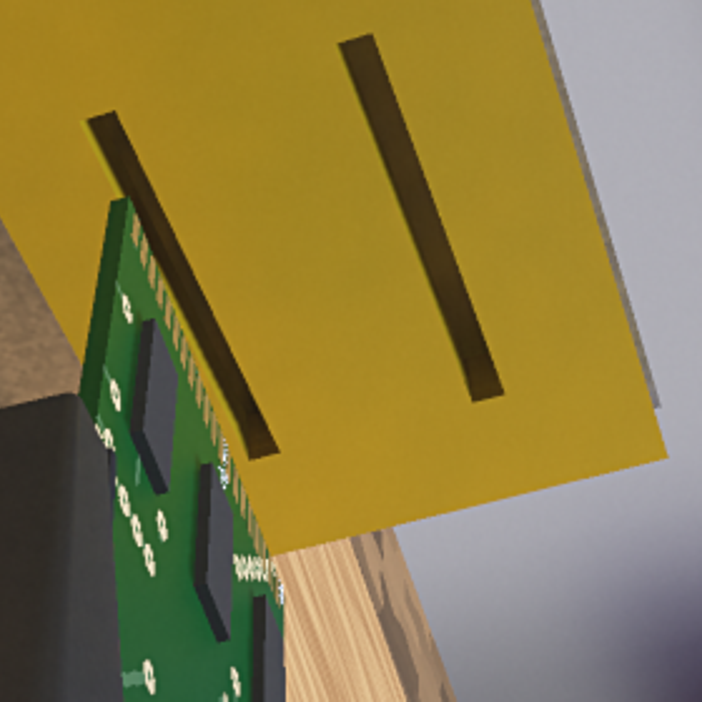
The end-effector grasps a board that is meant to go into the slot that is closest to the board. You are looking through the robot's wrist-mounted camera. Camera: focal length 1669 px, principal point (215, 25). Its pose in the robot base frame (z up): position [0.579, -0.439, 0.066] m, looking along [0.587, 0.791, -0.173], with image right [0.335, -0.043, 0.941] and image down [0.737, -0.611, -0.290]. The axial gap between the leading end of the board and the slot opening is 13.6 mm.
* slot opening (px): (187, 299)
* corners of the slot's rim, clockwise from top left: (79, 121), (115, 110), (280, 452), (249, 461)
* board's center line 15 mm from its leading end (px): (195, 529)
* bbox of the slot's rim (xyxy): [79, 110, 280, 461]
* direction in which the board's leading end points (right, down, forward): [0.03, -0.42, 0.91]
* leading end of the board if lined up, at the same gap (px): (186, 409)
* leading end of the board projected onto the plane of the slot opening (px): (201, 295)
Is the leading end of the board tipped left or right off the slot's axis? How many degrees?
2 degrees right
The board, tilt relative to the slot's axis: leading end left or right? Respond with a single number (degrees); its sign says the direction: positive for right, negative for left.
2
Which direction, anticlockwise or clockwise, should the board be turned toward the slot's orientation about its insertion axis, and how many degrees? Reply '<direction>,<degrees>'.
anticlockwise,2
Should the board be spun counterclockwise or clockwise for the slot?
Counterclockwise
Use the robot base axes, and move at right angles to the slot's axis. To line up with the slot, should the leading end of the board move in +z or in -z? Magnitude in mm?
1.4 mm -z
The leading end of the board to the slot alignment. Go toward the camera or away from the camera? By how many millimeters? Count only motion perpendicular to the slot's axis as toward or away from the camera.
0.5 mm away
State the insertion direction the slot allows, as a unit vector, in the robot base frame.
[0.09, 1.00, 0.00]
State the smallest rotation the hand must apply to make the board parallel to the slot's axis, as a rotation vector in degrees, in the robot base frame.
[1, 0, 8]
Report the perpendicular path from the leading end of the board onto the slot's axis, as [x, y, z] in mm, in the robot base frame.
[0.0, 0.0, -1.4]
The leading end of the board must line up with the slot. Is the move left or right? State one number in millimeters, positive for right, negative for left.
-1.3
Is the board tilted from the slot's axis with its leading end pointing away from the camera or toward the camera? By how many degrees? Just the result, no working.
8 degrees away
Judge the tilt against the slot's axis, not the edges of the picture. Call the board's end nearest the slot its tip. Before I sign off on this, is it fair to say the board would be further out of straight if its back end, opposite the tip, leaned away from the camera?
No
